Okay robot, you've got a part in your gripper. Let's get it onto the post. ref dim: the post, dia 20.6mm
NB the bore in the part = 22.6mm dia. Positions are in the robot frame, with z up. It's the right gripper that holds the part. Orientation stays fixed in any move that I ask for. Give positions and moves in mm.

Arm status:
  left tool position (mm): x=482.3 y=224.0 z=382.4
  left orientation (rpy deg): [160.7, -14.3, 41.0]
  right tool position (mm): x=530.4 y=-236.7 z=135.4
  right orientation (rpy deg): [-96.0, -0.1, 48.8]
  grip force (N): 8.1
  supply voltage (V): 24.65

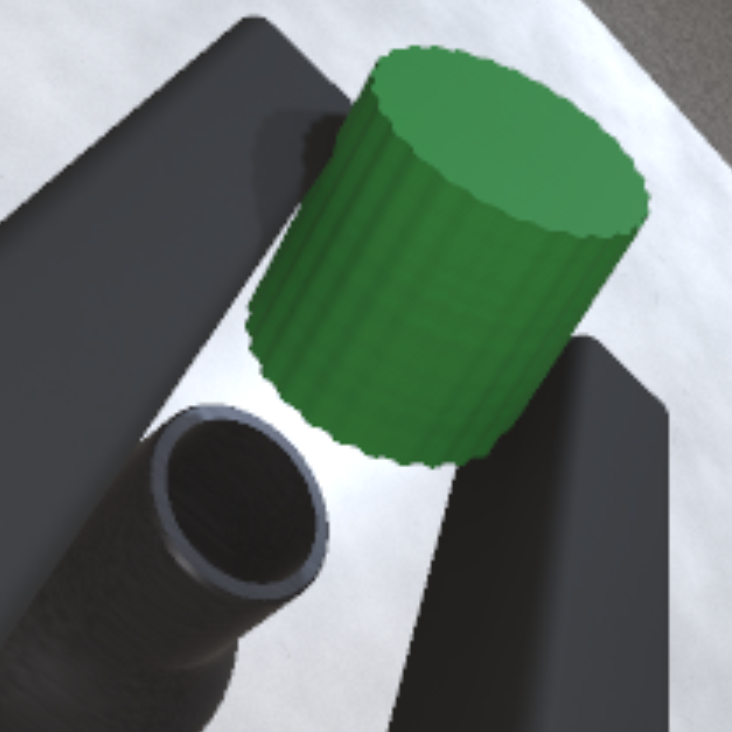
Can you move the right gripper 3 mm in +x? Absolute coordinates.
x=533.4 y=-236.7 z=135.4
